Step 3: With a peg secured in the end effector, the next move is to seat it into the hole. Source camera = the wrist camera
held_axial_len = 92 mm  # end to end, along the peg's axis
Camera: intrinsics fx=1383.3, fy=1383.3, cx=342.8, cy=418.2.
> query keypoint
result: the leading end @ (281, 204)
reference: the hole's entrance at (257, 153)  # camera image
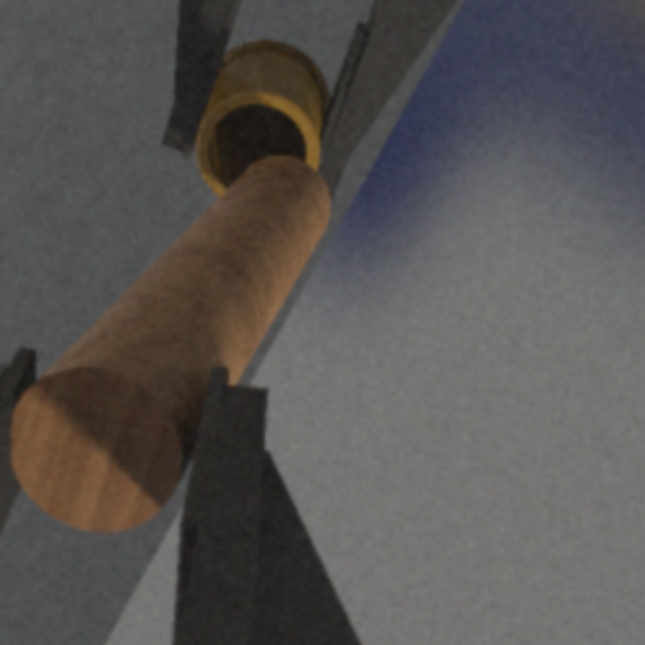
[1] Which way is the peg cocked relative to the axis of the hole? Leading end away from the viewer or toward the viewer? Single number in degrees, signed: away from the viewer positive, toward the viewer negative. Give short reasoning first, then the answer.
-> Leading end at (281, 204)
50 mm back along its center line: (207, 302)
If it were straight, that would be at (264, 356)
The difference has a component of 42.4 px toward the viewer
At about 8.59 px/mm, that's 42.4 / 8.59 = 4.9 mm
Its tail end leans asin(4.9 / 50) = 6° that way, so its leading end points away from the viewer
Answer: 6
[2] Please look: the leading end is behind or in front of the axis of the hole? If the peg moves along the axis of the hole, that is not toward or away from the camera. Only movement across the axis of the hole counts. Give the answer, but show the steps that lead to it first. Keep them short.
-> Leading end at (281, 204), hole at (257, 153)
Gap along the axis ≈ 9.7 mm
Pushed straight in, it lands at (284, 183)
Its miss has a component of 25.5 px away from the viewer
Scale that way ≈ 6.69 px/mm
Offset = 25.5 / 6.69 = 3.8 mm
Answer: Behind
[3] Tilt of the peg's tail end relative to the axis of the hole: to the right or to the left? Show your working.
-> Leading end at (281, 204)
50 mm back along its center line: (207, 302)
If it were straight, that would be at (264, 356)
The difference has a component of 63.8 px to the left
At about 9.43 px/mm, that's 63.8 / 9.43 = 6.8 mm
Its tail end leans asin(6.8 / 50) = 8° that way, so its leading end points to the right
Answer: Left
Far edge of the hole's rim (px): (251, 200)
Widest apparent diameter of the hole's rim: 100 px
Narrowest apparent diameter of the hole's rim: 96 px
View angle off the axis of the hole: 17°
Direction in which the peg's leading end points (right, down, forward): [0.12, -0.35, 0.93]
